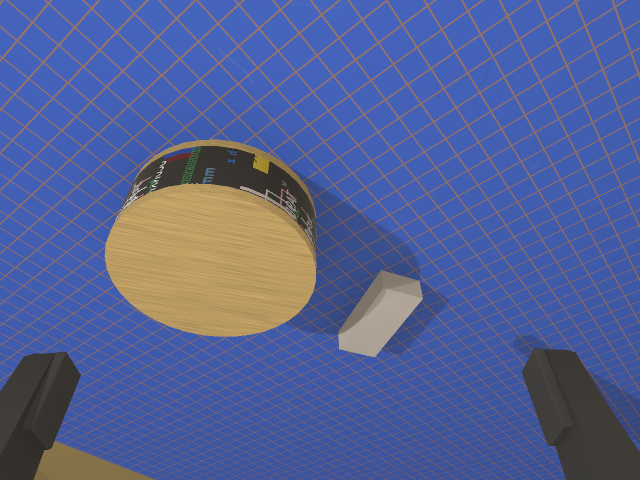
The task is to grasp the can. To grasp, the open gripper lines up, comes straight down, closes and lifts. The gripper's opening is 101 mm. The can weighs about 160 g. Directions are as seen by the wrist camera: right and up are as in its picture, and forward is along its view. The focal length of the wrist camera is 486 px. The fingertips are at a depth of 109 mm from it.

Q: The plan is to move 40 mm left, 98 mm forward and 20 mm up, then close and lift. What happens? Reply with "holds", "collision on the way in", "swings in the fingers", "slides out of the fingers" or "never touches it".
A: holds
